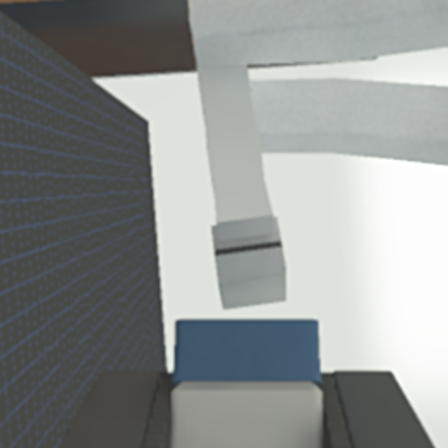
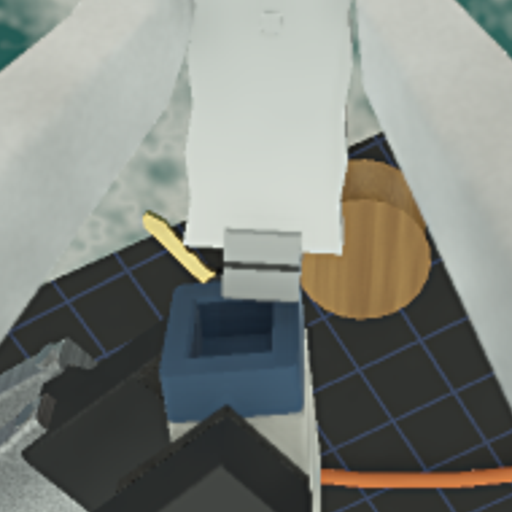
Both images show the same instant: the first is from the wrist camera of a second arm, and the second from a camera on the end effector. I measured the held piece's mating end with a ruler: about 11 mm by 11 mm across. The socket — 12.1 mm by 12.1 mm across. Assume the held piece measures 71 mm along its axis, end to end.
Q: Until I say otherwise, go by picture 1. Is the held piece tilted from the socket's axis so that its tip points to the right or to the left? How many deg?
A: 7.5 degrees right

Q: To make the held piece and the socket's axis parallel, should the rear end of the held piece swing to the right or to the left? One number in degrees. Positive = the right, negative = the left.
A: 7.5

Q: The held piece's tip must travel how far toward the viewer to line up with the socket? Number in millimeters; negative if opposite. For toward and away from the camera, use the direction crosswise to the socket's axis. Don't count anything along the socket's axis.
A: 5.6

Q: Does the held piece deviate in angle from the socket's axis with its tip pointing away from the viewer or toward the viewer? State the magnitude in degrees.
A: 7.7 degrees toward
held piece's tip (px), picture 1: (253, 293)
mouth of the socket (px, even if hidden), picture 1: (246, 335)
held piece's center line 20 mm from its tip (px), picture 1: (238, 189)
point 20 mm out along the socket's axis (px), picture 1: (246, 212)
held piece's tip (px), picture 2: (263, 280)
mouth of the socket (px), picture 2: (232, 323)
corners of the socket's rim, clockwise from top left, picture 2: (197, 300), (273, 293), (271, 348), (189, 355)
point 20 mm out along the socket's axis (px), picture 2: (217, 212)
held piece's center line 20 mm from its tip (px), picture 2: (268, 154)
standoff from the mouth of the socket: 8.3 mm
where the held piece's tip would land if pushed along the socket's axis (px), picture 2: (269, 325)
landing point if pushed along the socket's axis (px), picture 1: (254, 343)

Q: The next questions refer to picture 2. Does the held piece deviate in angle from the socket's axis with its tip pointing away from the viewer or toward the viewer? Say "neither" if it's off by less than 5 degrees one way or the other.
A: toward

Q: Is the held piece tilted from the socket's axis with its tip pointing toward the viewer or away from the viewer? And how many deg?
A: 6.4 degrees toward
